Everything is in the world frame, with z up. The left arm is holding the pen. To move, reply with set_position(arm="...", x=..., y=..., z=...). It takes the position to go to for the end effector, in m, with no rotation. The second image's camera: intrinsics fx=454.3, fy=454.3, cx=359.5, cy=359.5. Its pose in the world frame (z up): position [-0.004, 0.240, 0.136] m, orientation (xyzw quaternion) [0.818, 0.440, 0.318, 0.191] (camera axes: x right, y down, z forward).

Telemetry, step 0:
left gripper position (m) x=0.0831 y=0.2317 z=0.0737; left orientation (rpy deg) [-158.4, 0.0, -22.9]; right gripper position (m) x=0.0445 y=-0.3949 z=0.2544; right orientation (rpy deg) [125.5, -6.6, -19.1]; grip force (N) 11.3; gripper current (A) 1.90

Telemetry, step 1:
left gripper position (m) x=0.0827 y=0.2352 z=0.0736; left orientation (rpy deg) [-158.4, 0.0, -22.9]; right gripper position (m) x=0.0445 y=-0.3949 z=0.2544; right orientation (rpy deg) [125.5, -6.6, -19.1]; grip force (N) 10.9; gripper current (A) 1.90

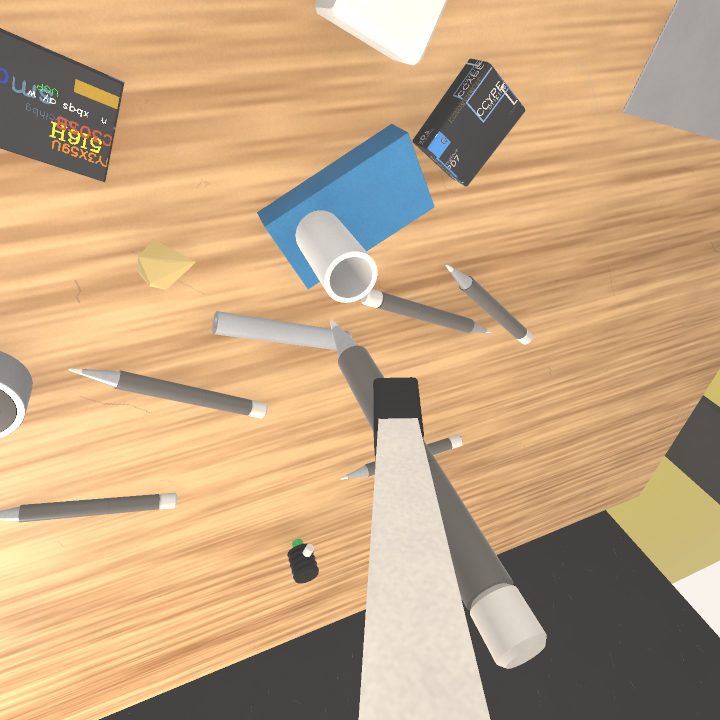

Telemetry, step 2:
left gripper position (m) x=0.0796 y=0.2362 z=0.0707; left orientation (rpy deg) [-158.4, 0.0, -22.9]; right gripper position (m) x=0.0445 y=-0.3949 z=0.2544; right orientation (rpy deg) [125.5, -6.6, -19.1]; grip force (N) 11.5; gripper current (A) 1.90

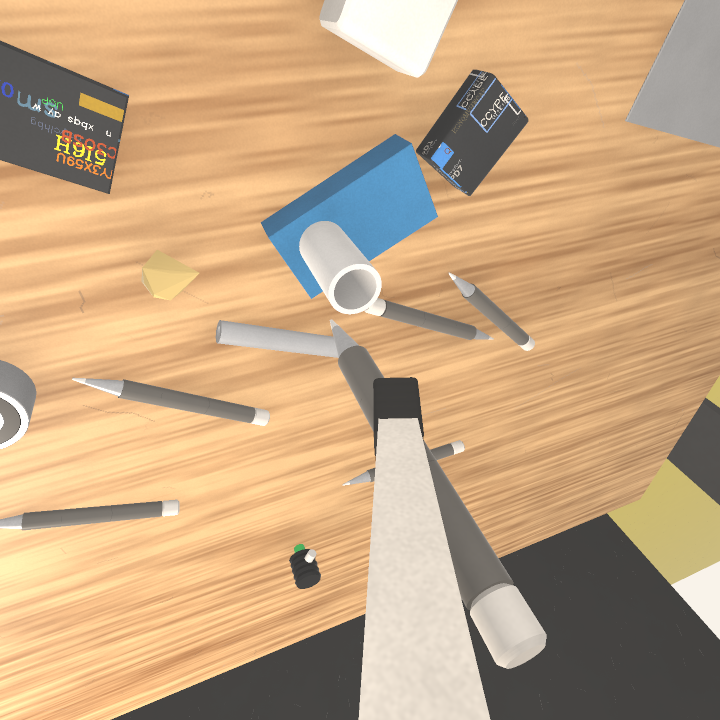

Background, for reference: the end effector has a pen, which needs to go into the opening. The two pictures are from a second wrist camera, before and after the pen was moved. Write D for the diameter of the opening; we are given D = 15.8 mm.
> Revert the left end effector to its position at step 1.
set_position(arm="left", x=0.0827, y=0.2352, z=0.0736)
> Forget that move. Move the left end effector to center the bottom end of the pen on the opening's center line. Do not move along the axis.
set_position(arm="left", x=0.0905, y=0.2482, z=0.0707)
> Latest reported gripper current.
1.90 A
